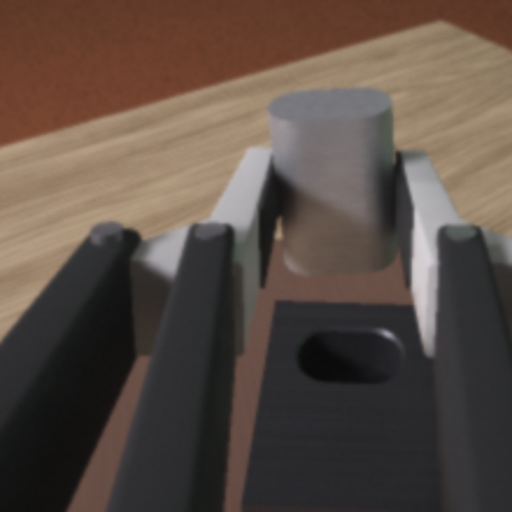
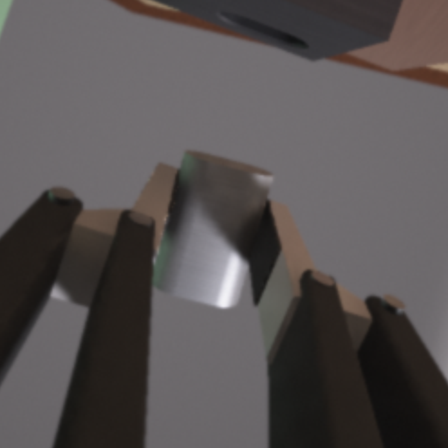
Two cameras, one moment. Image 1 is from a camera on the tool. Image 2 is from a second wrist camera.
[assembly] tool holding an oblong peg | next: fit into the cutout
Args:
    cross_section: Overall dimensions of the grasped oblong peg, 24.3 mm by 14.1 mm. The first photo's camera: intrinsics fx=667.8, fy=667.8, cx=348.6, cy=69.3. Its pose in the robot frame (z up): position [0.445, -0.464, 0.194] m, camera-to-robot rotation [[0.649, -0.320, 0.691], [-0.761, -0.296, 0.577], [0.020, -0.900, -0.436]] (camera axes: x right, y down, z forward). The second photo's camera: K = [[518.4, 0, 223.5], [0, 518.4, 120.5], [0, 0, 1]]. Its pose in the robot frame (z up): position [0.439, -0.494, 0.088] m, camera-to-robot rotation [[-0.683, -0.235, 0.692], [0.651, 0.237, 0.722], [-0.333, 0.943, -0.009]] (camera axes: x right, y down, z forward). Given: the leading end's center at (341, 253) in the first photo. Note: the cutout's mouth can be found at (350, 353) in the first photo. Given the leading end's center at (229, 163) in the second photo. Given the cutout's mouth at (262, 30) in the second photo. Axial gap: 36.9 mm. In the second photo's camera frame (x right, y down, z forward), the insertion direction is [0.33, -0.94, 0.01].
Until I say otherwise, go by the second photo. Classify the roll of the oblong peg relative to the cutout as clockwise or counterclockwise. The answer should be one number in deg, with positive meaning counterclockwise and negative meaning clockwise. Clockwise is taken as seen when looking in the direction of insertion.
2

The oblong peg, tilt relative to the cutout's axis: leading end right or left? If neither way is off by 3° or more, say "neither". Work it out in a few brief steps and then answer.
Leading end at (229, 163)
30 mm back along its center line: (199, 270)
If it were straight, that would be at (191, 270)
The difference has a component of 7.8 px right
At about 3.78 px/mm, that's 7.8 / 3.78 = 2.1 mm
Its rear end leans asin(2.1 / 30) = 4° that way, so its leading end points left
Answer: left

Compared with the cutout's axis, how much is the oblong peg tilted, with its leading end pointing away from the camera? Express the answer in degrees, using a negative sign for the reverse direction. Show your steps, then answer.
If it were straight, the oblong peg would be seen about 94° from end-on
It's seen about 98° from end-on
Its rear end leans 98 - 94 = 4° farther from the camera, so its leading end points closer to the camera
Answer: -4

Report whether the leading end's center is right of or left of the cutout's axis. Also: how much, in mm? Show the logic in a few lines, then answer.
Leading end at (229, 163), cutout at (262, 30)
Gap along the axis ≈ 36.9 mm
Pushed straight in, it lands at (275, 31)
Its miss has a component of 12.9 px right
Scale that way ≈ 3.71 px/mm
Offset = 12.9 / 3.71 = 3.5 mm
Answer: right, 3.5 mm

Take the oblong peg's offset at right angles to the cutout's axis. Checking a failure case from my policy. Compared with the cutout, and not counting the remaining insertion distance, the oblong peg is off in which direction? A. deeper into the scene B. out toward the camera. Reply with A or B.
B

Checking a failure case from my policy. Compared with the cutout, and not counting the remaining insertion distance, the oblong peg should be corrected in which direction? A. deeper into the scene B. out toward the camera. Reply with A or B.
A

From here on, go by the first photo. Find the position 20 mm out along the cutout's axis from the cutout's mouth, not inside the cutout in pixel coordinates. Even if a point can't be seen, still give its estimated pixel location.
(352, 292)

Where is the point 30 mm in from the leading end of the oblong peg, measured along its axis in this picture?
(331, 128)

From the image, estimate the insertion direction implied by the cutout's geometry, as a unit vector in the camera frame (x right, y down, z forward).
[-0.02, 0.90, 0.44]

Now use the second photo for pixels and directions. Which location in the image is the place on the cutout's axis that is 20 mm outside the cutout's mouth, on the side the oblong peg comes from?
(238, 99)

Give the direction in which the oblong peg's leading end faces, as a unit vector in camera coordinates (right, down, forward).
[0.27, -0.96, -0.07]

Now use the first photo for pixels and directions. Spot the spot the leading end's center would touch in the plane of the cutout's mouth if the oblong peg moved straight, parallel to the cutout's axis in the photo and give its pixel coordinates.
(338, 374)

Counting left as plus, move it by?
-2.7 mm

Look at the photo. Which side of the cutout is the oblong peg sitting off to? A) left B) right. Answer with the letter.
A
